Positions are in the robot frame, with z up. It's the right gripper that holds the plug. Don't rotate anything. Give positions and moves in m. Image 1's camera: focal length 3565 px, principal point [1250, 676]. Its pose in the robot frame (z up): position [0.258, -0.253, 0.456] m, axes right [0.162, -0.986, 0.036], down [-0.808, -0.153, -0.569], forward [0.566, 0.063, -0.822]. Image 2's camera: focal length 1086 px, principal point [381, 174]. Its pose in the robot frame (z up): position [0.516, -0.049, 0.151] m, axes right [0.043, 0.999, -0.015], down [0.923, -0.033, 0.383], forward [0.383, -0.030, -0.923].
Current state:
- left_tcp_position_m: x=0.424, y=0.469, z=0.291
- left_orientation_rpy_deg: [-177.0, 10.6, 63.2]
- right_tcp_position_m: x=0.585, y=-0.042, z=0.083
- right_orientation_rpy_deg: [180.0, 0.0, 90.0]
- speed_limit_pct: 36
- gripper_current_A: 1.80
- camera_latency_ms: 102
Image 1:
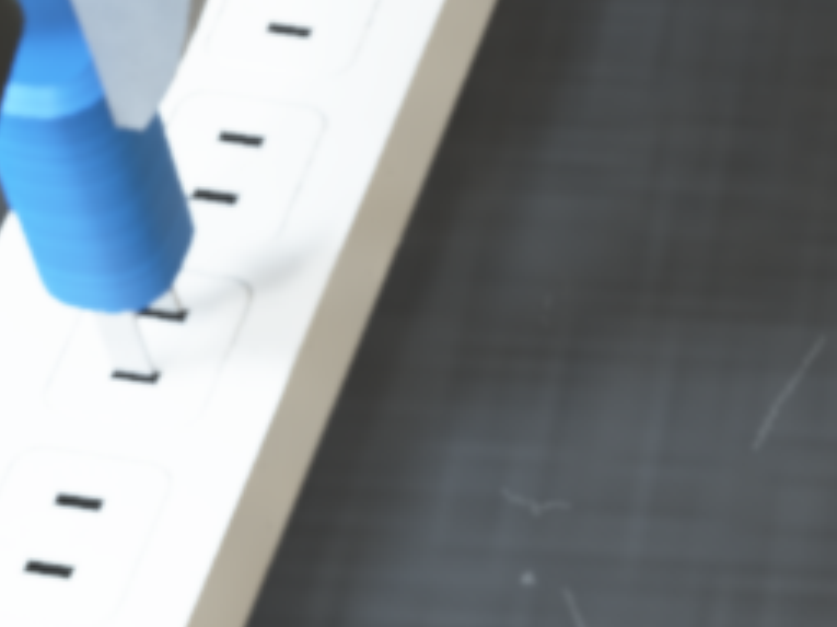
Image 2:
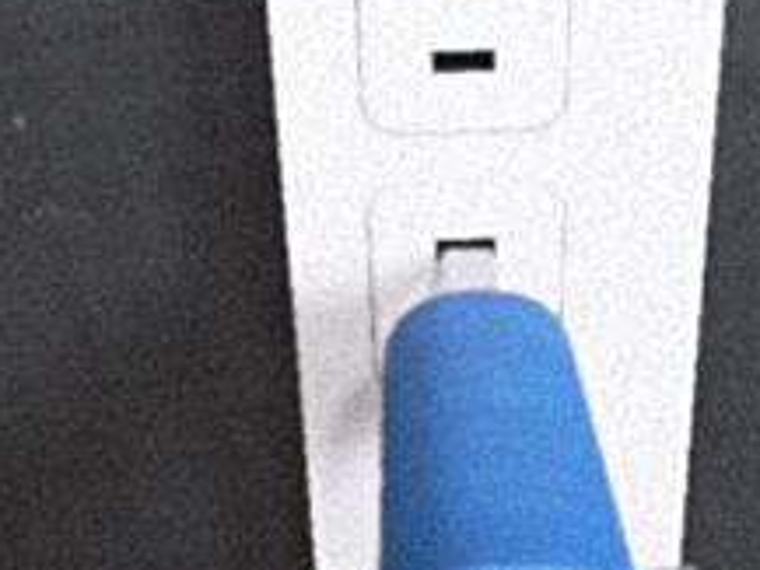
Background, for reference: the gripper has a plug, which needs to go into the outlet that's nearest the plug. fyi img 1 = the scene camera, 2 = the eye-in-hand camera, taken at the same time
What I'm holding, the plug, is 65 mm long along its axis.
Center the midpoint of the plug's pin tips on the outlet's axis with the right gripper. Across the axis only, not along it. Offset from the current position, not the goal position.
x=0.000, y=0.000, z=0.000

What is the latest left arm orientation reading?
[-177.0, 10.6, 63.2]
